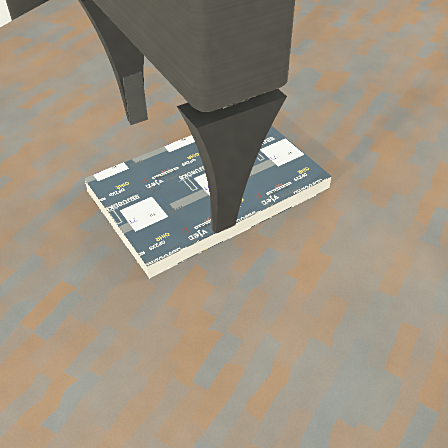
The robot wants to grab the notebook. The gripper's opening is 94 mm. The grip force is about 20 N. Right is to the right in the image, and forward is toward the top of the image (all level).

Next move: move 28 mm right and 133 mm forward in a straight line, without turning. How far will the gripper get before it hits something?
All the way
